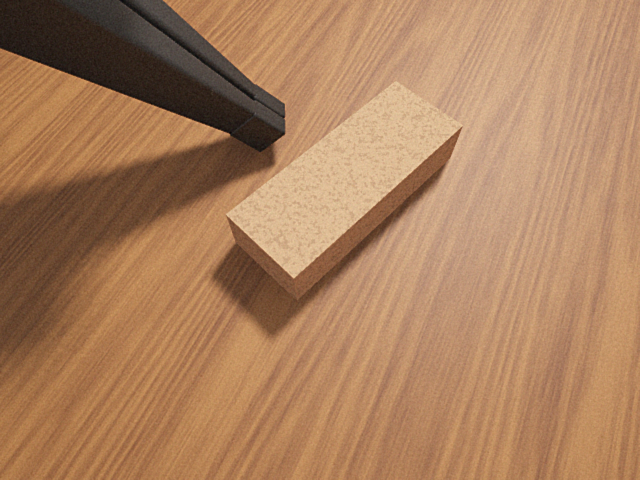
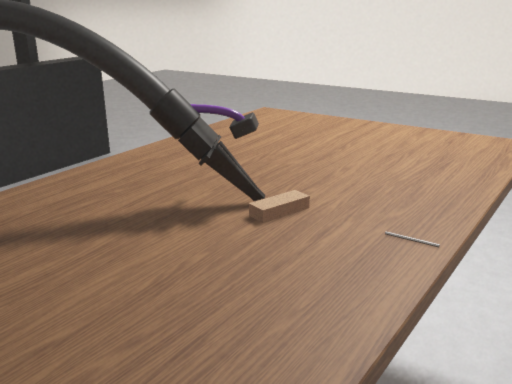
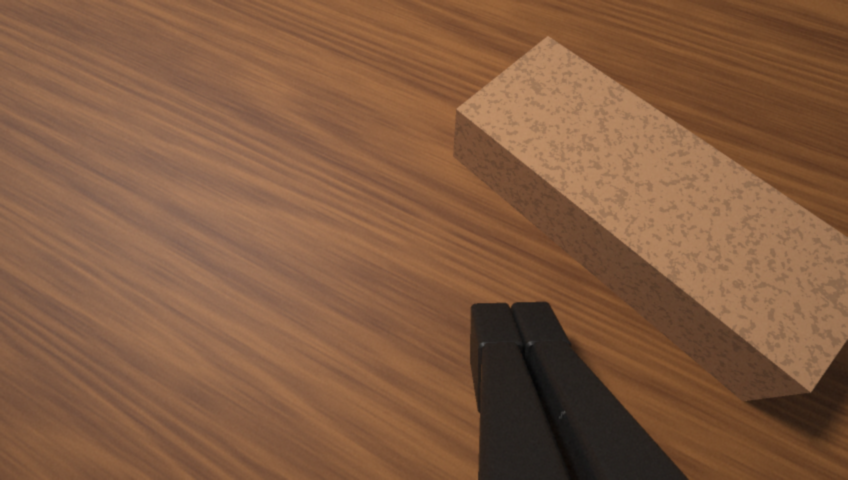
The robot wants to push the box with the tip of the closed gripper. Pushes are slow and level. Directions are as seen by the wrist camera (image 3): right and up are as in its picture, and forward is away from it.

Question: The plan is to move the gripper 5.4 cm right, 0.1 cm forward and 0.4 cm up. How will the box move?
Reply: It slides, and turns counterclockwise by about 20° (seen from above).
